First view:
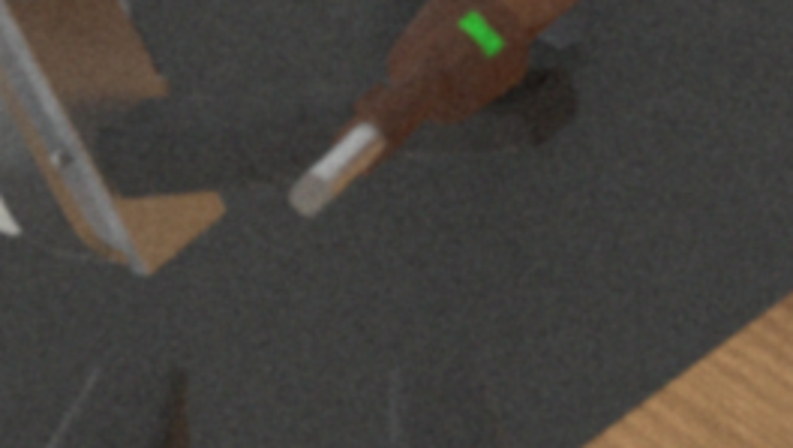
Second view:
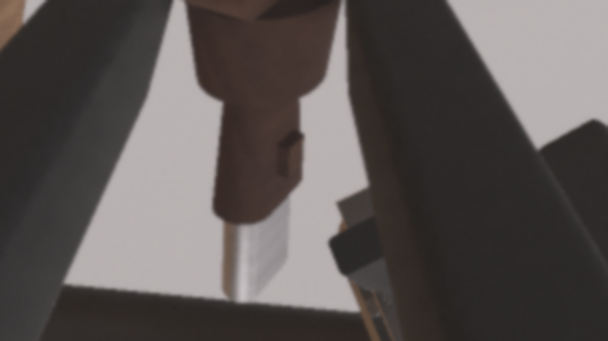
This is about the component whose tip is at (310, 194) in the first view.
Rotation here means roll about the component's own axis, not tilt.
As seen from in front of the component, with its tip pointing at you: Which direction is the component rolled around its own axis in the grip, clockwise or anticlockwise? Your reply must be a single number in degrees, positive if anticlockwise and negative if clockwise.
27
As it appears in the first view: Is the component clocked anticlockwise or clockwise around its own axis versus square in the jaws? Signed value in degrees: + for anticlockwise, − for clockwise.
27
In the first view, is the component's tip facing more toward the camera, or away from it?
Toward
